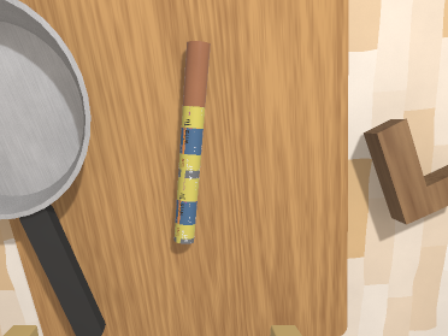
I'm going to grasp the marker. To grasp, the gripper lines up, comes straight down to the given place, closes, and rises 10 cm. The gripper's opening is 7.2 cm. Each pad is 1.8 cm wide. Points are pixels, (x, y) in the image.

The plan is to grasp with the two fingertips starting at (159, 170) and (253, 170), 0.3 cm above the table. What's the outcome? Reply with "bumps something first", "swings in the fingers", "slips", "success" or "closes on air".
success
